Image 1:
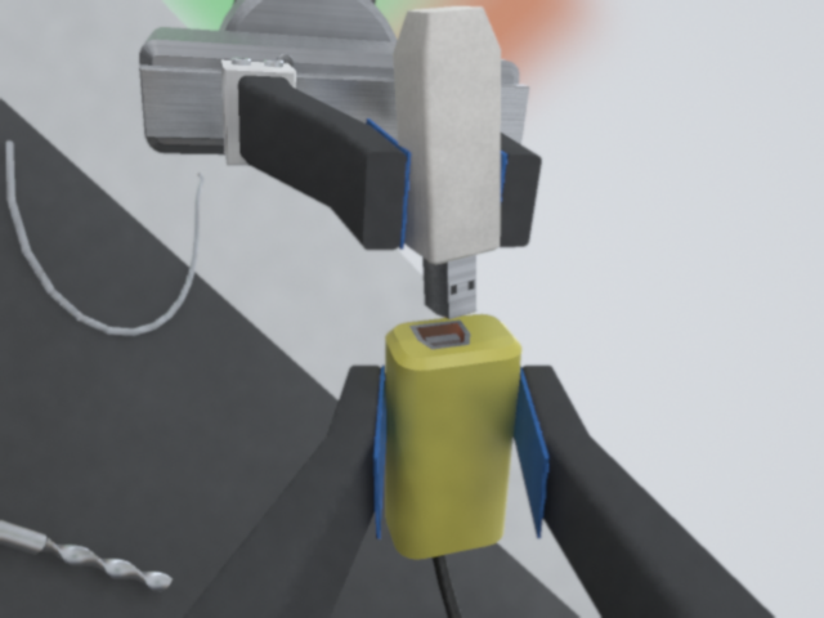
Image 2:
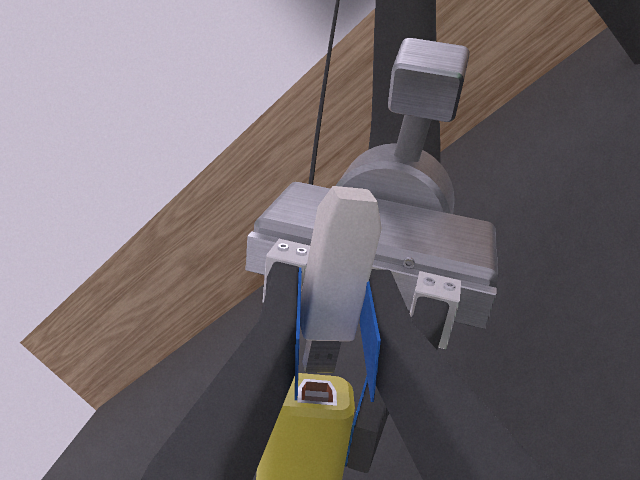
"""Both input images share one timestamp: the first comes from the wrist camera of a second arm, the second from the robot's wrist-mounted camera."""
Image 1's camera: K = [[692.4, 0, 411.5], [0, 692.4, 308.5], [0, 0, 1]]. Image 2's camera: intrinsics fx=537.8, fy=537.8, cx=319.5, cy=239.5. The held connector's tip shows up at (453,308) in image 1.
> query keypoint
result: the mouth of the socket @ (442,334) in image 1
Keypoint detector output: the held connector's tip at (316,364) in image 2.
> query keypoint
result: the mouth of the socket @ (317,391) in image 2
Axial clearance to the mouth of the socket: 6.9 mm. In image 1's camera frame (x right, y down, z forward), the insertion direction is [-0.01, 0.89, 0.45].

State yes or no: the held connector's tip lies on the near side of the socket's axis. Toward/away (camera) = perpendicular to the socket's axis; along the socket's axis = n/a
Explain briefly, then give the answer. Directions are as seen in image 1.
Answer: Image 1: leading end at (453,308), socket at (442,334)
Image 2: leading end at (316,364), socket at (317,391)
Let g be the gap along the axis, d the offset away from image 1's camera, and s the offset to the right in image 1
s ≈ 1.7 mm
In image 1 it looks 4.8 mm out along the axis: 0.87 g + 0.48 d = 4.8
In image 2 it looks 7.1 mm out along the axis: 0.77 g - 0.62 d + 0.15 s = 7.1
Solving: g = 6.9 mm, d = -2.5 mm
Final answer: yes
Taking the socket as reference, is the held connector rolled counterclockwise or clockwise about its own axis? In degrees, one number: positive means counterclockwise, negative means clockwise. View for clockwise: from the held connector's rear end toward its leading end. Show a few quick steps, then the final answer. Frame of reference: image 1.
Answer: Across its leading end, its midline runs from (433,313) to (472,303)
Matched to the socket, that would run from (432,312) to (473,305)
So it's rolled about 11° counterclockwise
Final answer: +11
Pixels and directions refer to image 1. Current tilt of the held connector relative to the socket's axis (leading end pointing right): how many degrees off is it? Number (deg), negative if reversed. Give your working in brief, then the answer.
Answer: Leading end at (453,308)
50 mm back along its center line: (444,11)
If it were straight, that would be at (466,11)
The difference has a component of 21.9 px left
At about 6.67 px/mm, that's 21.9 / 6.67 = 3.3 mm
Its rear end leans asin(3.3 / 50) = 4° that way, so its leading end points right
Final answer: +4
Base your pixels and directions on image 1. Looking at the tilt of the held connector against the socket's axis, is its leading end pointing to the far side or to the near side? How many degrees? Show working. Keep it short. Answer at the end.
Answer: If it were straight, the held connector would be seen about 63° from end-on
It's seen about 63° from end-on
Its rear end leans 63 - 63 = 0°
Final answer: 0°
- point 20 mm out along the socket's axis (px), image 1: (446,236)
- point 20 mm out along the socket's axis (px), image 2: (325,330)
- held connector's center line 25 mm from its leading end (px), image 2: (334,286)
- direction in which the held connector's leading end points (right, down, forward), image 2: [-0.18, 0.89, 0.42]
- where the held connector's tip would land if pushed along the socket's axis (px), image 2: (314,384)
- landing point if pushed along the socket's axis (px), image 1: (451,341)
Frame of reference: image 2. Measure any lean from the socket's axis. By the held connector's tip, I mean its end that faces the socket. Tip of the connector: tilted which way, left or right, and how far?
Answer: 4° to the left
